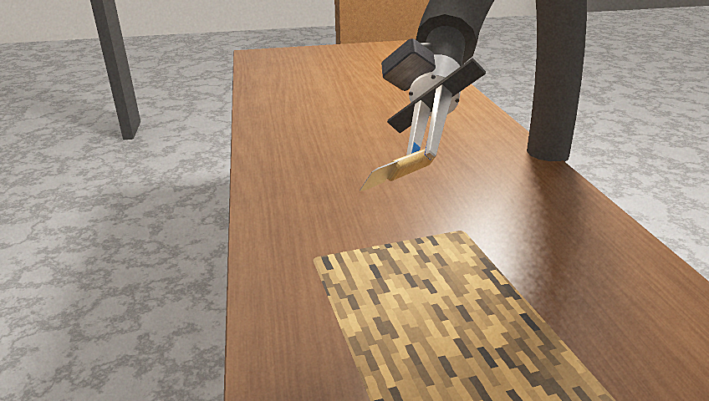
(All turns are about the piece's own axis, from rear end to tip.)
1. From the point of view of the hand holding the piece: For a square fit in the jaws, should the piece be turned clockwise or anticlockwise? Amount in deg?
anticlockwise, 20°
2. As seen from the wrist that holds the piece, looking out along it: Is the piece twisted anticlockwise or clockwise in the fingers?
clockwise
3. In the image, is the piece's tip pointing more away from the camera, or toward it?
toward
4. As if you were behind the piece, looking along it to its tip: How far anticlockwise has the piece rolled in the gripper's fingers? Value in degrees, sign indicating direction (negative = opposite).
-20
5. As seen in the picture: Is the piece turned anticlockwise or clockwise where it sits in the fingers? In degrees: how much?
anticlockwise, 20°
